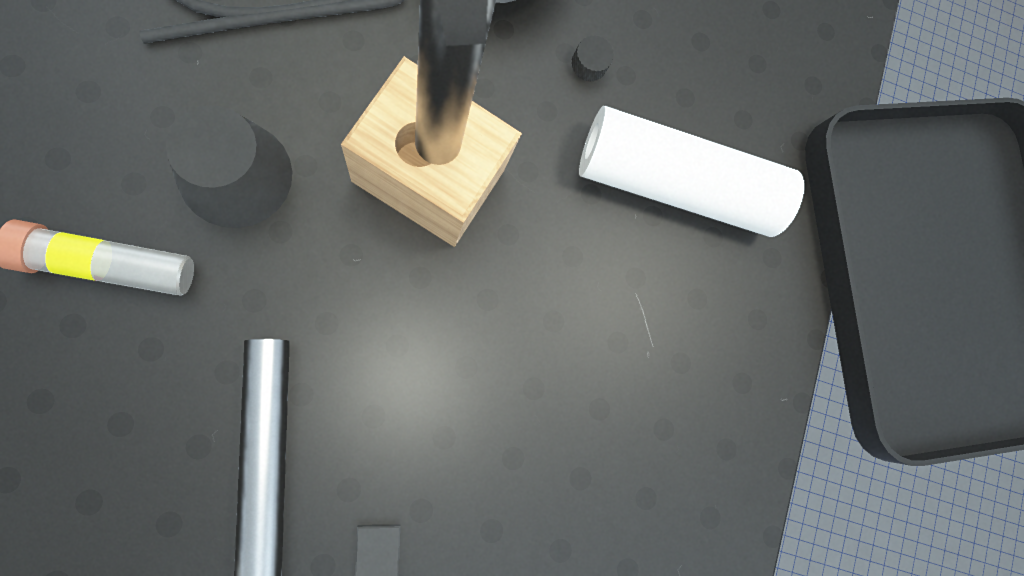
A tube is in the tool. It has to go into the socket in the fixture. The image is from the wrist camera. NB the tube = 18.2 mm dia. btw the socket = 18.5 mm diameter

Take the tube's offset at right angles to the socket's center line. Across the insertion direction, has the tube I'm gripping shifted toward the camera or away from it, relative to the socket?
It has shifted away from the camera.

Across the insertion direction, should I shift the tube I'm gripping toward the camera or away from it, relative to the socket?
I should shift it toward the camera.

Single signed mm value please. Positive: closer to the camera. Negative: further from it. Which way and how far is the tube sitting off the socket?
-1.3

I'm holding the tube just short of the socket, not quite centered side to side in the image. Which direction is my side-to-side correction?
Leftward.
